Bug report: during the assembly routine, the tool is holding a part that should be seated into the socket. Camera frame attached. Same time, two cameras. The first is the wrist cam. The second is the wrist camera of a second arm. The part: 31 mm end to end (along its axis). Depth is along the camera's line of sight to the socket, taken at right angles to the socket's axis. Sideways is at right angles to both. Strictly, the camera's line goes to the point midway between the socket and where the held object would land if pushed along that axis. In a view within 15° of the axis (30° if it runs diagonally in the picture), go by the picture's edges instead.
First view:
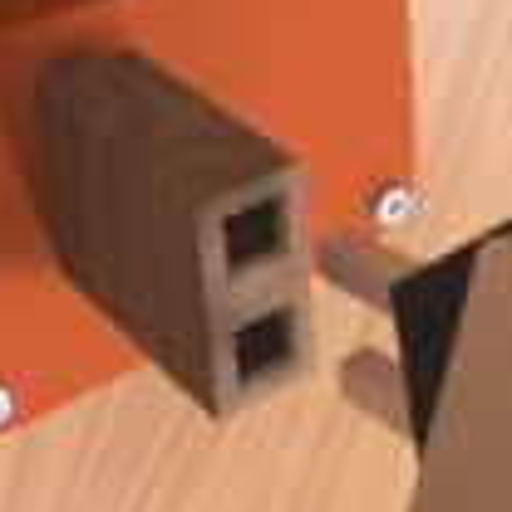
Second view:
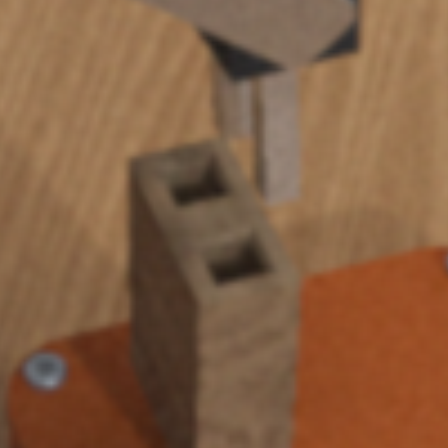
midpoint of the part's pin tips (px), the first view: [345, 311]
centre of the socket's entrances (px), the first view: [259, 292]
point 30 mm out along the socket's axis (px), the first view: [469, 462]
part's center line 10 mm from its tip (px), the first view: [410, 349]
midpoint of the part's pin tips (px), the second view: [255, 160]
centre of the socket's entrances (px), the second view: [212, 217]
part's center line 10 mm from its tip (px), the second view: [252, 78]
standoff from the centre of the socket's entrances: 7.3 mm
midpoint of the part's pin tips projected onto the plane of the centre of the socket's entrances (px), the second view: [253, 211]
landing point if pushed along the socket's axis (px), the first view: [300, 276]

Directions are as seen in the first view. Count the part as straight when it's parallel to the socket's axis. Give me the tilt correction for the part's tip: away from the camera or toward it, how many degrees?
Toward the camera, 7°

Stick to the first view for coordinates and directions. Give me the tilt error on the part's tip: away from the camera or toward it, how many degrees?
Away from the camera, 7°

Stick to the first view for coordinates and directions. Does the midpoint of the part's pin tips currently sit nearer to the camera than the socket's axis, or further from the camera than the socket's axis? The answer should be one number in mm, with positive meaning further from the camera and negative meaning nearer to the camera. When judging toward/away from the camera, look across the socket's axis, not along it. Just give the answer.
+3.0

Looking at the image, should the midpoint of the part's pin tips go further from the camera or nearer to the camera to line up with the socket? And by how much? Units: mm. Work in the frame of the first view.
3.0 mm nearer

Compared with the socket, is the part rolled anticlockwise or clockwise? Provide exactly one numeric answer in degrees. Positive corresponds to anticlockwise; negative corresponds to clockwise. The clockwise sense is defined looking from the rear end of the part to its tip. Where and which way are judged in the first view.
+1

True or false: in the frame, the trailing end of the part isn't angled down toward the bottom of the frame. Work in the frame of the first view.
True

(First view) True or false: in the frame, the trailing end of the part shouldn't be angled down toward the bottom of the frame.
False
